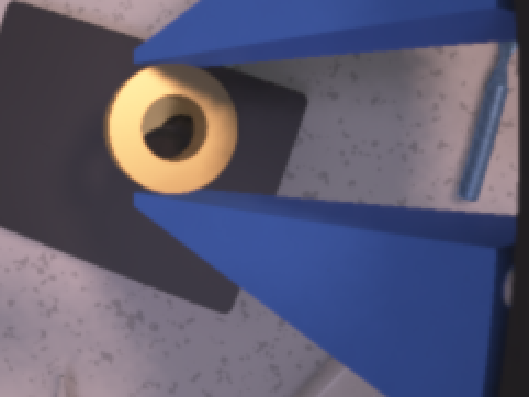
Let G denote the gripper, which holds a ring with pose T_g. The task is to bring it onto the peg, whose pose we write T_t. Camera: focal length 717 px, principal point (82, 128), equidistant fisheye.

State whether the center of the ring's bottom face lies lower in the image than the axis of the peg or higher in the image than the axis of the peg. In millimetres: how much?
Higher, 7.3 mm
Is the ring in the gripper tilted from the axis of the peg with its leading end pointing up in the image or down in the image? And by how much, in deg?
Down, 5.2 degrees
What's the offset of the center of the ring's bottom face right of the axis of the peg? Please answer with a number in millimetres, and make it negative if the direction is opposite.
2.6
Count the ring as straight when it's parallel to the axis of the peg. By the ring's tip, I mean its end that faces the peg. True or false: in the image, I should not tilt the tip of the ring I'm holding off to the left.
True
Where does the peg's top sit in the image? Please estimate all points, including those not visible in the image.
(159, 154)
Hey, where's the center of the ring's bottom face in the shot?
(163, 128)
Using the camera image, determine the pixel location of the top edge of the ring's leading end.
(163, 68)
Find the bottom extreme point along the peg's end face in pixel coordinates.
(159, 171)
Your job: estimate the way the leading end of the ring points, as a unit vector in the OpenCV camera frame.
[-0.06, 0.00, 1.00]
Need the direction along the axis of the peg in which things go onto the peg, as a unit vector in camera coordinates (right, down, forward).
[0.29, -0.09, 0.95]
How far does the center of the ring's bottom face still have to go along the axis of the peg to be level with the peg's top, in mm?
Hard to tell when looking along the axis: about 6 to 25 mm. A look from the side would help.
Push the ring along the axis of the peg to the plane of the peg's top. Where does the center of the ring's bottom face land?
(170, 124)
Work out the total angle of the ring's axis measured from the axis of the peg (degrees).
20.8 degrees
